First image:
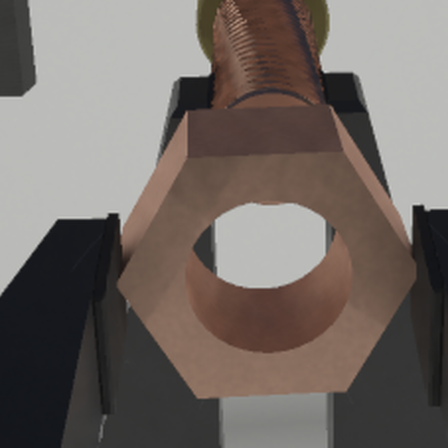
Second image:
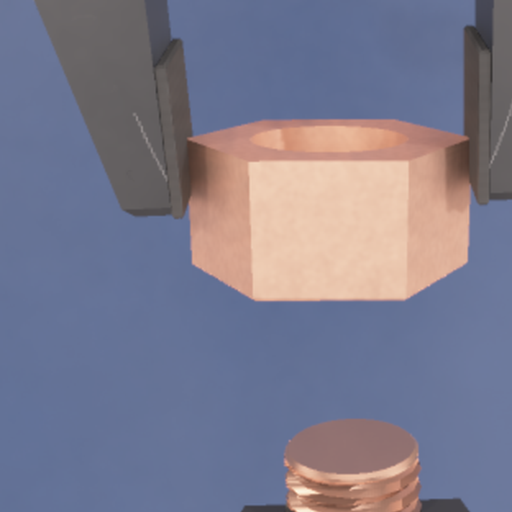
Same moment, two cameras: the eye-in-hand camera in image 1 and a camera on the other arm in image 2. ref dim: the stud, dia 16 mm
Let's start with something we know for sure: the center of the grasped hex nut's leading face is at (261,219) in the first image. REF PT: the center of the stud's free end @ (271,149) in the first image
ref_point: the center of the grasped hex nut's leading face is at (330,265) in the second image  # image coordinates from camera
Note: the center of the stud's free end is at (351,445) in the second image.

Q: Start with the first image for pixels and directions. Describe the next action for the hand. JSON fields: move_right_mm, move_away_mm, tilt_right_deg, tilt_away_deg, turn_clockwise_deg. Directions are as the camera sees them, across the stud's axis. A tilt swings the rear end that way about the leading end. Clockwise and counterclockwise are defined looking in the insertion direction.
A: {"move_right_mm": 1.6, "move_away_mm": 0.7, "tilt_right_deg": -2, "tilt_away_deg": 1, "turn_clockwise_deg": 0}
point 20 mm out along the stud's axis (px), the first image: (277,219)
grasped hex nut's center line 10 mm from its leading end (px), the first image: (266,261)
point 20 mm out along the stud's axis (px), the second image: (345,278)
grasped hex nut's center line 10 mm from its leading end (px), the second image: (329,172)
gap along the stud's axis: 21.3 mm
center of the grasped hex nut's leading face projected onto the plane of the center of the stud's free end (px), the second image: (337,443)
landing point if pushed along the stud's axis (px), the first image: (258,144)
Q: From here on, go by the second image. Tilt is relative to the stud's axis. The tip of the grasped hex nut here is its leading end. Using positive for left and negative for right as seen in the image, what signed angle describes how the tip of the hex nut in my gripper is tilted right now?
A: 2°
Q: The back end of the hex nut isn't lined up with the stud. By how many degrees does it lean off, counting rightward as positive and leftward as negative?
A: +2°
